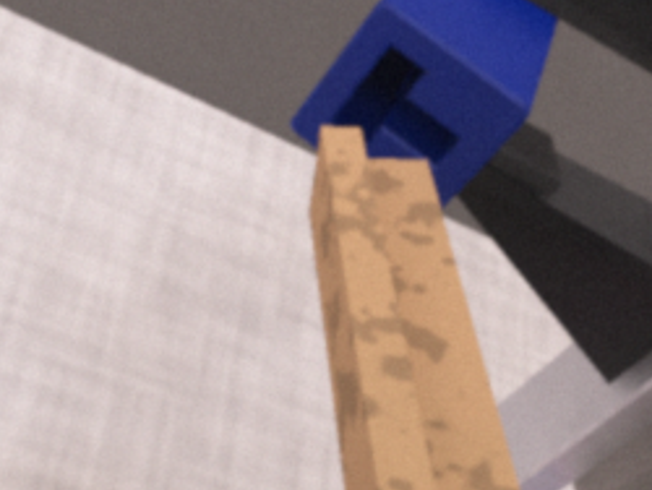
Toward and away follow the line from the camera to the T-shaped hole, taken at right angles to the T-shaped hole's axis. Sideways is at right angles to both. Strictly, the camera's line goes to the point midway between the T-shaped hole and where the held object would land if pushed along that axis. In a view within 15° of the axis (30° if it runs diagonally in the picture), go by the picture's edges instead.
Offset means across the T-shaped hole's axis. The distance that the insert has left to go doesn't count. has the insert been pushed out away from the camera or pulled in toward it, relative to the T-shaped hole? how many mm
pushed out away from the camera, 1.8 mm
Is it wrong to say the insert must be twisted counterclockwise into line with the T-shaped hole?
Yes
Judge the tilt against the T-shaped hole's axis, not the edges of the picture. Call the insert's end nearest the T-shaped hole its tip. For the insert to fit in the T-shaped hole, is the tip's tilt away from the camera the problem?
No
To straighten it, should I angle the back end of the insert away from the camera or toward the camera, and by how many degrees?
Toward the camera, 2.5 degrees
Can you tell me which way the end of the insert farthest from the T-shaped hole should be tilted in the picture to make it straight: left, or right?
Left
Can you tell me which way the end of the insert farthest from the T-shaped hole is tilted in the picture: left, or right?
Right
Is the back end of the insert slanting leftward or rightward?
It slants rightward.
